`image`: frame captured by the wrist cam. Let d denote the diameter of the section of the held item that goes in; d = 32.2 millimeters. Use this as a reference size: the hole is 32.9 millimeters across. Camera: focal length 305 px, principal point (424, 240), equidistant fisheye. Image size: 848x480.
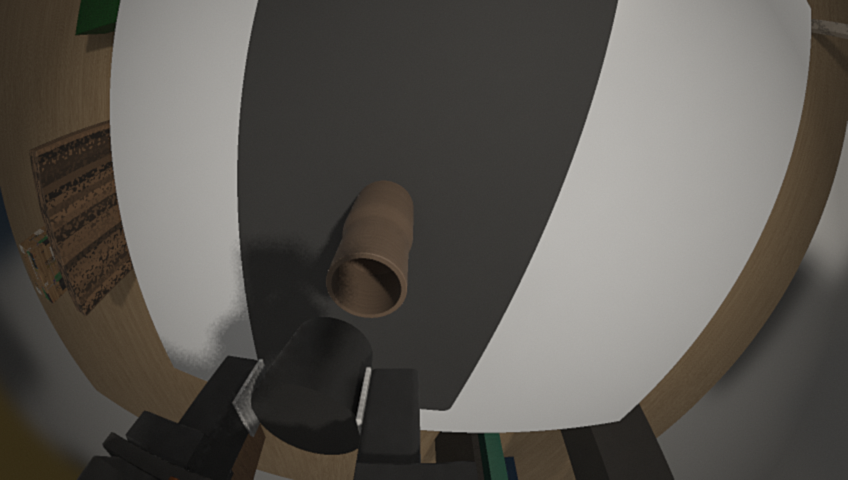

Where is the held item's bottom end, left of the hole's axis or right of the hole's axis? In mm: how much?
7.3 mm left
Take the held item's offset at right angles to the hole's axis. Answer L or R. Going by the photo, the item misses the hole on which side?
L
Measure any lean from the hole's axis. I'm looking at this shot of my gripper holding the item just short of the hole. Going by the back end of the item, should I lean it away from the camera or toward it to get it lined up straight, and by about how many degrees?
Away from the camera, 8°
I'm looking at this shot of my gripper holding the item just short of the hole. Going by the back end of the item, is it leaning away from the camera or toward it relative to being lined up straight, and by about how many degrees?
Toward the camera, 8°
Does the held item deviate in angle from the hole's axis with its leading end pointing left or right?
right
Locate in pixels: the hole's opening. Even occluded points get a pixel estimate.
(365, 288)
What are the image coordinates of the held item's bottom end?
(332, 350)
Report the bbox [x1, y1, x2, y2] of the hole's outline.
[331, 258, 401, 314]
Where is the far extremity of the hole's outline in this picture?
(359, 313)
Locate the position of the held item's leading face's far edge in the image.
(327, 375)
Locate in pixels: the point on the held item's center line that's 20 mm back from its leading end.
(318, 389)
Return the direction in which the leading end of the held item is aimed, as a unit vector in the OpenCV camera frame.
[0.00, -0.34, 0.94]
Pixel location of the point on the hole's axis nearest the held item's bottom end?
(352, 353)
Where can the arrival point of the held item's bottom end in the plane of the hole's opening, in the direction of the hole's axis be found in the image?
(350, 285)
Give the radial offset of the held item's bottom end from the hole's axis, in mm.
7.3
